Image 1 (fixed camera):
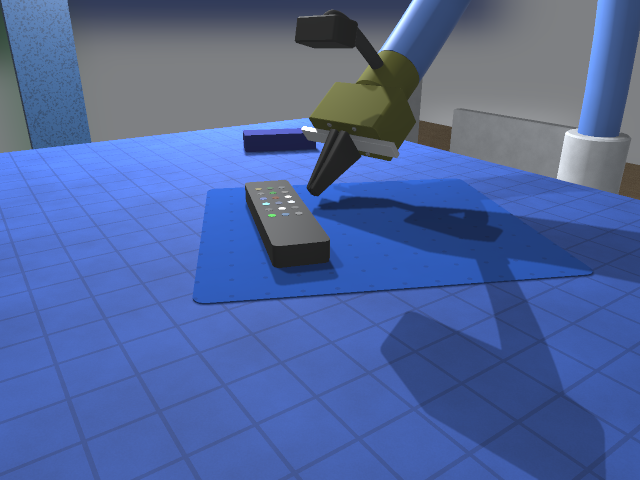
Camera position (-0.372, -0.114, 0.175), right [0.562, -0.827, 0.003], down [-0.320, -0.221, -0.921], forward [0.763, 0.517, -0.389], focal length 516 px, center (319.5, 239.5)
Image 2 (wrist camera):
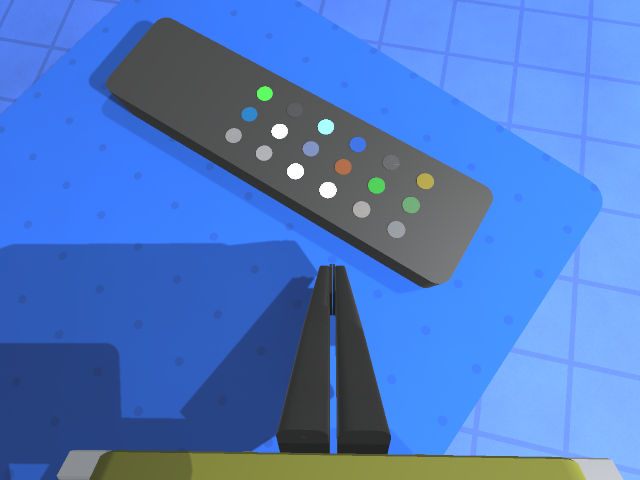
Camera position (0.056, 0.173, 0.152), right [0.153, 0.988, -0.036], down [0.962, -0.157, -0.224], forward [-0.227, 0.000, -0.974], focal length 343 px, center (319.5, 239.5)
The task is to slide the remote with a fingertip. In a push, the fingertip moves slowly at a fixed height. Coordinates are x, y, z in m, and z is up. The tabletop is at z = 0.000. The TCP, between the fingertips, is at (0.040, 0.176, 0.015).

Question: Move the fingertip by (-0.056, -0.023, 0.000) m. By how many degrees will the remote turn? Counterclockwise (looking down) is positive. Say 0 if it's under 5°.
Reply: 0

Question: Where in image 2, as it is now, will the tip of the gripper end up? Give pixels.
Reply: (258, 157)

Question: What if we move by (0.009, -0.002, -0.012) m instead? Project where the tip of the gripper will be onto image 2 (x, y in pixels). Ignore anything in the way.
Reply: (330, 299)

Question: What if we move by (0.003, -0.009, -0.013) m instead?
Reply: (312, 288)

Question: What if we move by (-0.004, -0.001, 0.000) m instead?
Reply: (328, 265)

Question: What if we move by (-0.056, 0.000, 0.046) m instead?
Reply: (302, 76)
